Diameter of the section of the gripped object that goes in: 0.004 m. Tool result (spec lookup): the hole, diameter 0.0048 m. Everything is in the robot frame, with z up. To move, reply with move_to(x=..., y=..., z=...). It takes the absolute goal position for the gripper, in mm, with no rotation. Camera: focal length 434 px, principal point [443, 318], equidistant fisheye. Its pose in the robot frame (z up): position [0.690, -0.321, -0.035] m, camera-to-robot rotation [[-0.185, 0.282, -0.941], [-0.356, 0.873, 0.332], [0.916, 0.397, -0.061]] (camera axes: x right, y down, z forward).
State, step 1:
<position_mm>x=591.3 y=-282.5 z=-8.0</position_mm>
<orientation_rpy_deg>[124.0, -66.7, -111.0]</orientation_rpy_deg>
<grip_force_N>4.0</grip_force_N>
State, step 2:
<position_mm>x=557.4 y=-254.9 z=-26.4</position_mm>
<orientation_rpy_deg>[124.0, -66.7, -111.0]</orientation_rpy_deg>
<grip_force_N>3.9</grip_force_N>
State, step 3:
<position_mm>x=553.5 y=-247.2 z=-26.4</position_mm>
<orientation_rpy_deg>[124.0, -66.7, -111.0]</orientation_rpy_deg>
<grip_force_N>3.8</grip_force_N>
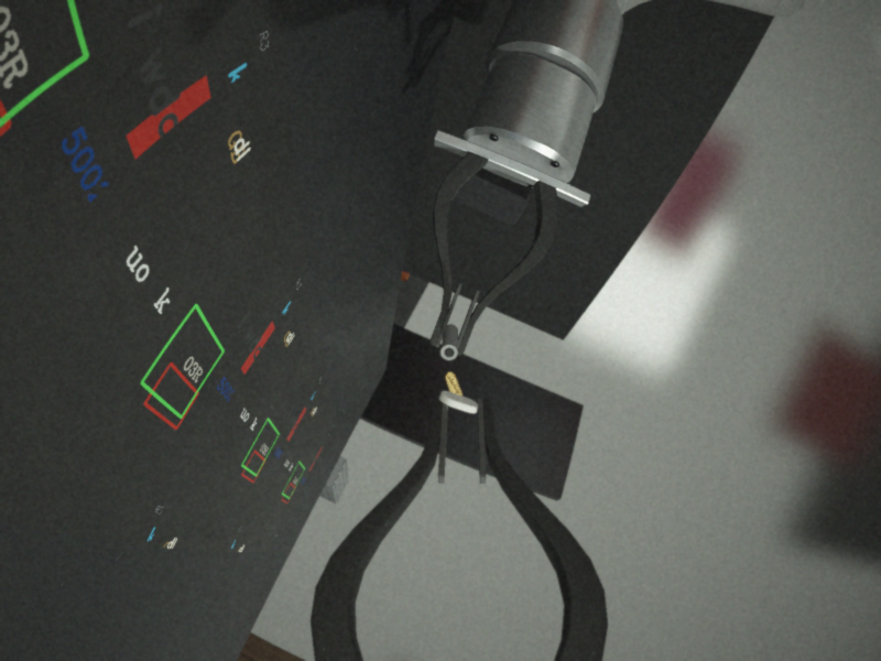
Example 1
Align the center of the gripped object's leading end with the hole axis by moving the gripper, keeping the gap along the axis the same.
move_to(x=553.7, y=-247.3, z=-27.8)

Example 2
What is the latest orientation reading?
[124.0, -66.7, -111.0]
